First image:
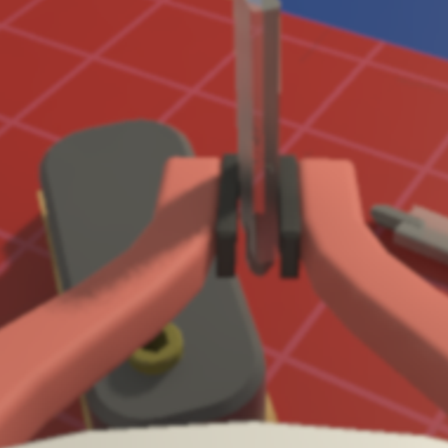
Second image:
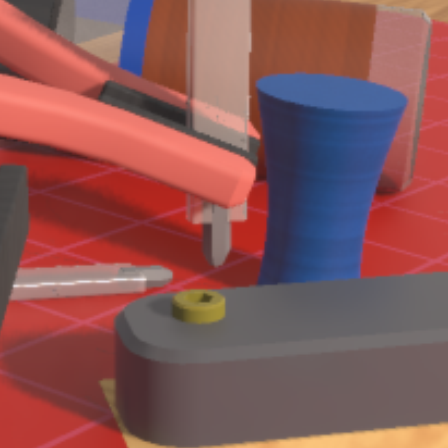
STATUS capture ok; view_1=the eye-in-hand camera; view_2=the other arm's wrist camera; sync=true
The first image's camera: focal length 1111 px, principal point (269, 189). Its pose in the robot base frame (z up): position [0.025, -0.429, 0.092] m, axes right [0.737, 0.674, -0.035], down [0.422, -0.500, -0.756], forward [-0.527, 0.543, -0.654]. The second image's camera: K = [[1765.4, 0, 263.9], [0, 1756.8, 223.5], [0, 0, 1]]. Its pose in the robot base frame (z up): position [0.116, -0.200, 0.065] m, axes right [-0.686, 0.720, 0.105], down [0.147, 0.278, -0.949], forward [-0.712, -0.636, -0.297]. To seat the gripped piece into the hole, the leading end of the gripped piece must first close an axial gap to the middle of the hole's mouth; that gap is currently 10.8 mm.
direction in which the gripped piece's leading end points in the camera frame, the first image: [0.00, 0.70, 0.72]

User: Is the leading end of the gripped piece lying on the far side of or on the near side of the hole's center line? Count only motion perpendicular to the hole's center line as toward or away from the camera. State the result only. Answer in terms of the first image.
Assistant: far side

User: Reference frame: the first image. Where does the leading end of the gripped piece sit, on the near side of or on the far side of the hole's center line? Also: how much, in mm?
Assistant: 1.6 mm to the far side
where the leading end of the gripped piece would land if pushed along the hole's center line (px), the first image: (261, 321)
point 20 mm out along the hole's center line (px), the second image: (199, 167)
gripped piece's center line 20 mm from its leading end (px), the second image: (217, 122)
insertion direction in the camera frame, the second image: [-0.02, 0.95, 0.32]
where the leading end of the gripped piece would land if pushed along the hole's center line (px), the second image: (215, 336)
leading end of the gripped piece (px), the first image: (260, 271)
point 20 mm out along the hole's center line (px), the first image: (139, 244)
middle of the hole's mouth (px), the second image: (198, 297)
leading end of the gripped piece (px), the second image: (215, 263)
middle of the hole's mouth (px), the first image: (153, 340)

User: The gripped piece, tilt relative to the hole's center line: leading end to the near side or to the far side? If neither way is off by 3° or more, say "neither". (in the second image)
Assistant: neither

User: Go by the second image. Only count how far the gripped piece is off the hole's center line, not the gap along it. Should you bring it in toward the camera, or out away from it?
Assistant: Out away from it

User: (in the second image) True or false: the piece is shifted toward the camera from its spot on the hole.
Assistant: True
